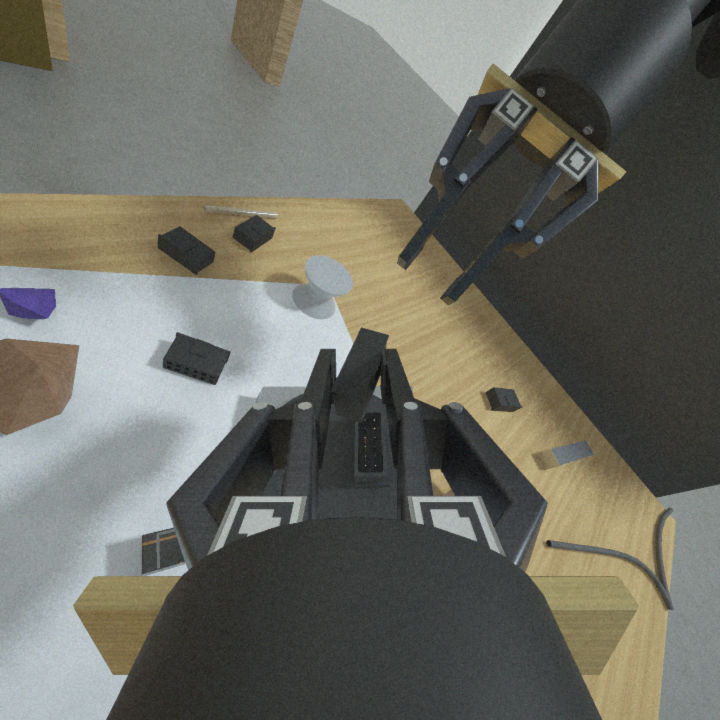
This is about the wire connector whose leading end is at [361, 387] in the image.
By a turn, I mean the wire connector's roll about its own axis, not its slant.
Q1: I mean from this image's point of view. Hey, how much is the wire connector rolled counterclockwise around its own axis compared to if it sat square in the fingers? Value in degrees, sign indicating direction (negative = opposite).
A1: -20

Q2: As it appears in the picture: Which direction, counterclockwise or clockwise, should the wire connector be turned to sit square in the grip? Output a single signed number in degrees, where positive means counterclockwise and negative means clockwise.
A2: 20

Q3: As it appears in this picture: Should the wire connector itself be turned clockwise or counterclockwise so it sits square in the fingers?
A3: counterclockwise

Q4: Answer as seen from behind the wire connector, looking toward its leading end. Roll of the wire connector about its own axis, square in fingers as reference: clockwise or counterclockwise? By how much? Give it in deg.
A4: clockwise, 20°
